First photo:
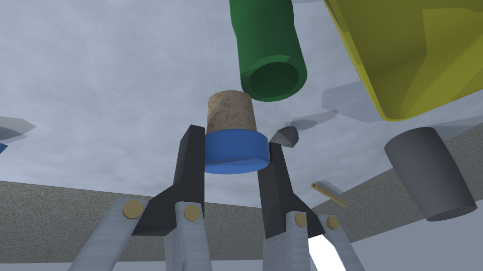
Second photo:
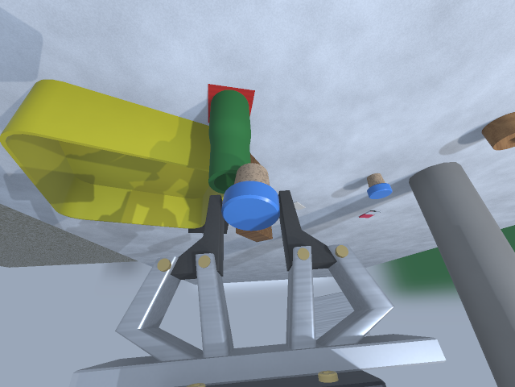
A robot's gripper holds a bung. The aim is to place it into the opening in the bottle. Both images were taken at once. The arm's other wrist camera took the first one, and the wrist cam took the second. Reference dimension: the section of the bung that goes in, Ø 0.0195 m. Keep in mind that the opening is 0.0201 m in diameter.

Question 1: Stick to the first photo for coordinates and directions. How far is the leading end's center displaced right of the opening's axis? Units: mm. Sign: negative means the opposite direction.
-18.5
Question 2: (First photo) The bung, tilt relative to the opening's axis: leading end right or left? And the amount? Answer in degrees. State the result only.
Right, 2°
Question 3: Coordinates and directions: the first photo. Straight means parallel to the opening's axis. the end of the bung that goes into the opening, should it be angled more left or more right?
left
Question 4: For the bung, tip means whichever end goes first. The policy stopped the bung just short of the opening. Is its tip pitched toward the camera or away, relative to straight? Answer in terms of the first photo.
Its tip is pitched toward the camera.
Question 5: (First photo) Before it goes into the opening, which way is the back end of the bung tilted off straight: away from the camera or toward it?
The back end is tilted 11° away from the camera.
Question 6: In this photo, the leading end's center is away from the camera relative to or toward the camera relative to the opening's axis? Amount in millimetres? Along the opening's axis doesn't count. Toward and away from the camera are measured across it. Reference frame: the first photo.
Away, 3.1 mm
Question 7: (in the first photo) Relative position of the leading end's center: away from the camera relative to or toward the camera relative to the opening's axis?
Away
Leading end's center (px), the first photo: (230, 101)
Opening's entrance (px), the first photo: (273, 80)
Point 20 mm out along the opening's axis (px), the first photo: (281, 121)
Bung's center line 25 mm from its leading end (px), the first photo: (233, 160)
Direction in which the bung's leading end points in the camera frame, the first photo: [-0.06, -0.94, 0.34]
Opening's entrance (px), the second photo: (230, 183)
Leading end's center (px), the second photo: (252, 175)
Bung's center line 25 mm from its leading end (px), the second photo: (250, 211)
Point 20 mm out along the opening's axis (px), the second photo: (230, 212)
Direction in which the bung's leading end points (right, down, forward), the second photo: [0.01, -0.74, 0.67]
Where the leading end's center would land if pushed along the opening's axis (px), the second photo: (251, 168)
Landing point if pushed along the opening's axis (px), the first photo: (229, 92)
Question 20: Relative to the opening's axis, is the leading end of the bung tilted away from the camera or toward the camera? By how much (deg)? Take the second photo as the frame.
Away, 10°
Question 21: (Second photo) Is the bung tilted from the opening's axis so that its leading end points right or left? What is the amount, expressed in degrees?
Right, 5°
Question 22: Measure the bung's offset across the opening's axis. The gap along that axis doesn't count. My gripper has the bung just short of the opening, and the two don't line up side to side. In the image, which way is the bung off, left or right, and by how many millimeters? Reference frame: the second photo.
Right, 12.8 mm
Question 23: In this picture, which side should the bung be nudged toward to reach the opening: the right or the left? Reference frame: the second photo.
It should be nudged toward the left.
